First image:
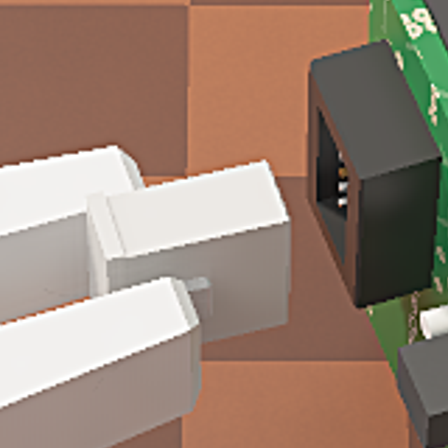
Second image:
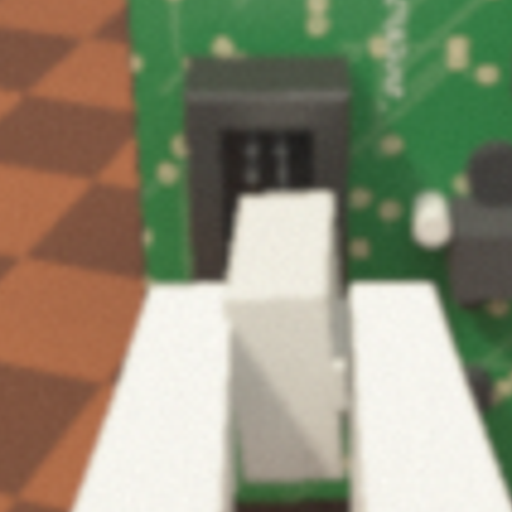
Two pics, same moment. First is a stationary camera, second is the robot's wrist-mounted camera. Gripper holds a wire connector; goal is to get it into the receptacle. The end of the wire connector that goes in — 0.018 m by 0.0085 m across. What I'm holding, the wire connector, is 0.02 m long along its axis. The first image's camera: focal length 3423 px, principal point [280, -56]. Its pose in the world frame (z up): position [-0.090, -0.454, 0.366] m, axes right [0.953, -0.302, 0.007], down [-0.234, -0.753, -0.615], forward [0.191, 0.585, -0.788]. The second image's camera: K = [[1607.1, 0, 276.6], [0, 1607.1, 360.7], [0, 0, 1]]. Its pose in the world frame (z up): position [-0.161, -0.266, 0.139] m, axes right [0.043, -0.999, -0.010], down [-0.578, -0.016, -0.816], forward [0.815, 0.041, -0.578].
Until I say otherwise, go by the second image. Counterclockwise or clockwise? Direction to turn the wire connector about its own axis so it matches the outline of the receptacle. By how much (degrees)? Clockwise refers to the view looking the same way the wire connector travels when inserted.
5° clockwise
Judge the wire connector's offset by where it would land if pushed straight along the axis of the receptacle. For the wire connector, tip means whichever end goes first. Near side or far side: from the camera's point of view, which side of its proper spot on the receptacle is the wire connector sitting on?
Far side
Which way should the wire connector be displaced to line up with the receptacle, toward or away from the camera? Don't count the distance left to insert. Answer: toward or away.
toward
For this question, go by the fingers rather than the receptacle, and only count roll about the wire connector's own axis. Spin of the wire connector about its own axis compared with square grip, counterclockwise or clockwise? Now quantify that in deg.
5° counterclockwise
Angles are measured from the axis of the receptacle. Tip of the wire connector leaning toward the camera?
No
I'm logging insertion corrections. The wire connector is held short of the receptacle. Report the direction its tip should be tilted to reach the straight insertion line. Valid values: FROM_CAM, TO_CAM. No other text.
TO_CAM
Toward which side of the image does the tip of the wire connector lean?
Right
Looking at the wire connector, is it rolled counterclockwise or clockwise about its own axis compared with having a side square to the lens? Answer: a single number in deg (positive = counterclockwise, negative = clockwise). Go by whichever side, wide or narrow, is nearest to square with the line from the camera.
+10
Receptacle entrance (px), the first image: [331, 187]
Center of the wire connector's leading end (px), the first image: [278, 242]
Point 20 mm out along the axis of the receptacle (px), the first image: [156, 239]
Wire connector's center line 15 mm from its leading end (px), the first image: [145, 273]
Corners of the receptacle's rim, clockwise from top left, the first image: [318, 105], [348, 172], [344, 268], [315, 202]
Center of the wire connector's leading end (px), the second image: [295, 275]
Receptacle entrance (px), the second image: [267, 211]
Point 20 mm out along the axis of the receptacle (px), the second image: [266, 321]
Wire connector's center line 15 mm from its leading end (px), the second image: [287, 359]
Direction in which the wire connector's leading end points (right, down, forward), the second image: [0.06, -0.55, 0.83]
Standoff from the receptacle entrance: 7.0 mm
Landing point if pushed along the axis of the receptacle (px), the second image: [295, 238]
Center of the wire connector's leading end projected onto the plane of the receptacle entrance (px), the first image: [339, 224]
